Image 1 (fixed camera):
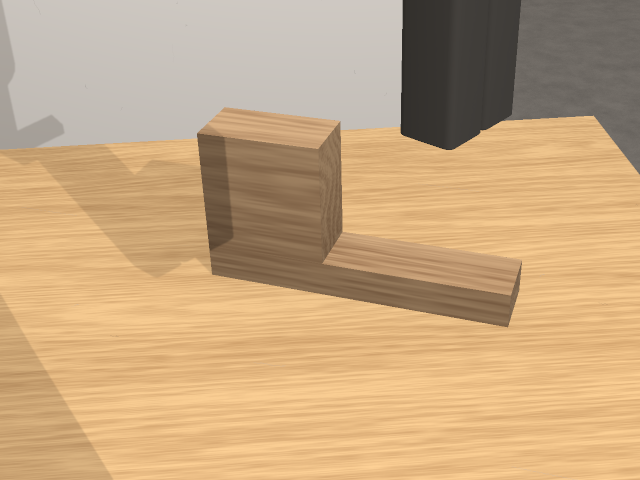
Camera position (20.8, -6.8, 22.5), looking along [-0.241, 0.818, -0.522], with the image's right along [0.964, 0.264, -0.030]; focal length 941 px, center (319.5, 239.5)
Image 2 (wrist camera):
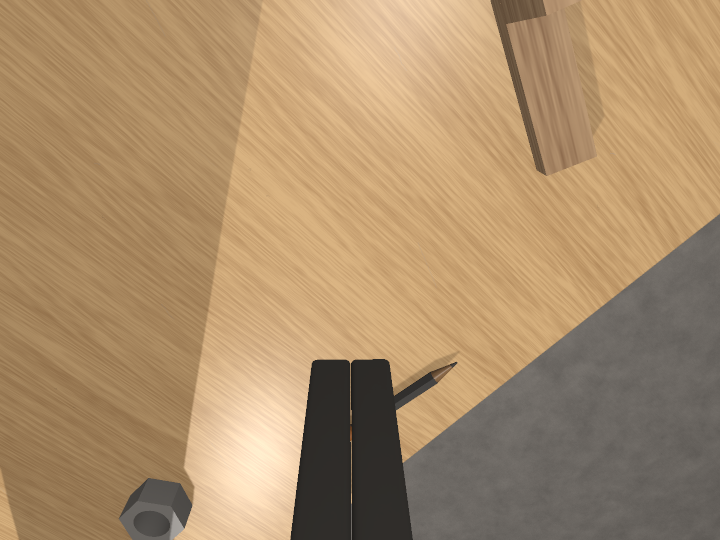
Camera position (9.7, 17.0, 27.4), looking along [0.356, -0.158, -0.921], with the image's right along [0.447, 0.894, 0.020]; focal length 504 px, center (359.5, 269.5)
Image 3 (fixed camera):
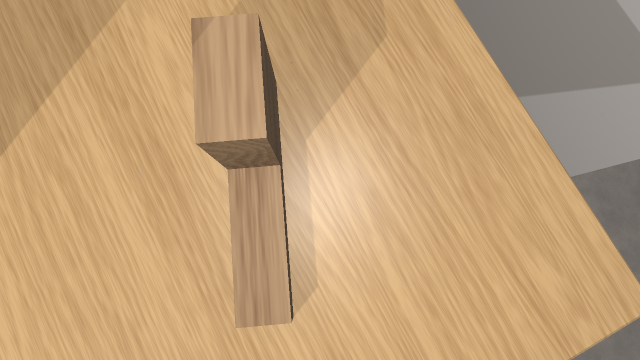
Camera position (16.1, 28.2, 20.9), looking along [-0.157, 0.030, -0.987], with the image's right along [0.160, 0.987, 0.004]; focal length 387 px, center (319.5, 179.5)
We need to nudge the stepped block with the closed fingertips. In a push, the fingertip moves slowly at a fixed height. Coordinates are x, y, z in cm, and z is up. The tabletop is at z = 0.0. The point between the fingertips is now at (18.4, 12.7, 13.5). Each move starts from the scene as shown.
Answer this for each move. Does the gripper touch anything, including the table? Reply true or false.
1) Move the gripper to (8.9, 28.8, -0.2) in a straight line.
true
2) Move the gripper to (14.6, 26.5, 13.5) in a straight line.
false
